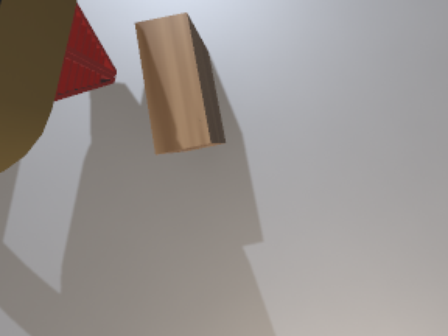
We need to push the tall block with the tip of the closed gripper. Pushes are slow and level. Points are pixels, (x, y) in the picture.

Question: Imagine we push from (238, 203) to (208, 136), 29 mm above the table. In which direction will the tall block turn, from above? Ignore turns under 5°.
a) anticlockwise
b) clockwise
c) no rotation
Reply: c
